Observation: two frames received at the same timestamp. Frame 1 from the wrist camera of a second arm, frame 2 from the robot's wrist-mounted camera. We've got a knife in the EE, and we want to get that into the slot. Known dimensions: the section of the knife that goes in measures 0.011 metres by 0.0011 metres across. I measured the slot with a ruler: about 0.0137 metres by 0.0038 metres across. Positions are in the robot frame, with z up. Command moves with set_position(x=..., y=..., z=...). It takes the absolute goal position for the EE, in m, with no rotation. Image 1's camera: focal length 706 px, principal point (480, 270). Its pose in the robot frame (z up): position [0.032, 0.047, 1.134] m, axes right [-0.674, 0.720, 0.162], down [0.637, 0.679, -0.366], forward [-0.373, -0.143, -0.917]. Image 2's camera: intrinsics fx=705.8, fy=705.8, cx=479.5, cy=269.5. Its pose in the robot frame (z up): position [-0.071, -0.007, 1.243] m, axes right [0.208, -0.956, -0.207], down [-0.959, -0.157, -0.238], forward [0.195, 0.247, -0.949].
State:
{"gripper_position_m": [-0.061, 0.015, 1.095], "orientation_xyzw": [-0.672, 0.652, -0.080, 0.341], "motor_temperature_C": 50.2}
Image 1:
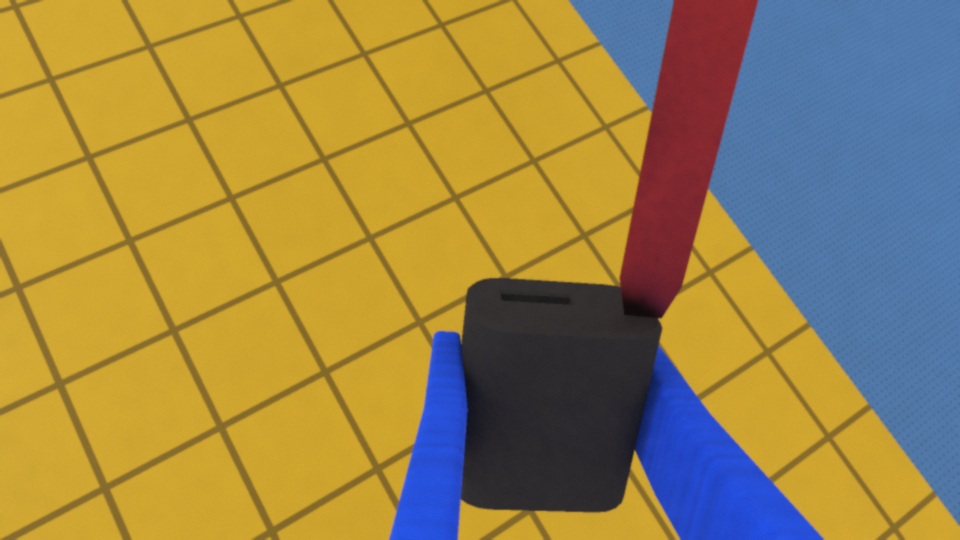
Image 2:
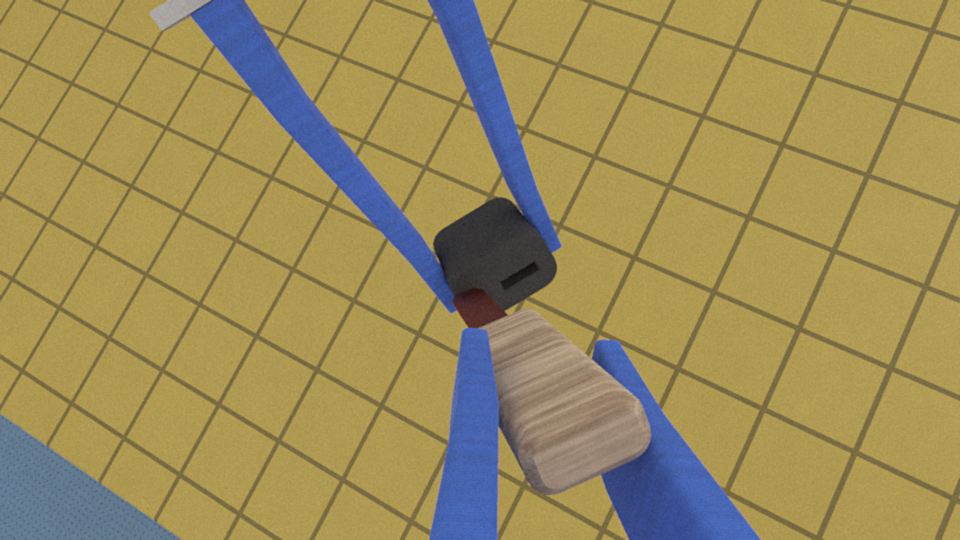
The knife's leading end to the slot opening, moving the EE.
set_position(x=-0.051, y=-0.002, z=1.090)
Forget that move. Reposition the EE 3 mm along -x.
set_position(x=-0.064, y=0.015, z=1.095)
